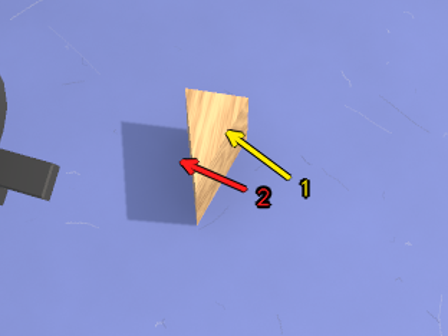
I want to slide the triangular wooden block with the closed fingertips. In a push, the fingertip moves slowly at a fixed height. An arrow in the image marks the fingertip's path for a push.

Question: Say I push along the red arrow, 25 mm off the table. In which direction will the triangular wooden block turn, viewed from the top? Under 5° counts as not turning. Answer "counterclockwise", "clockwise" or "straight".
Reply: clockwise
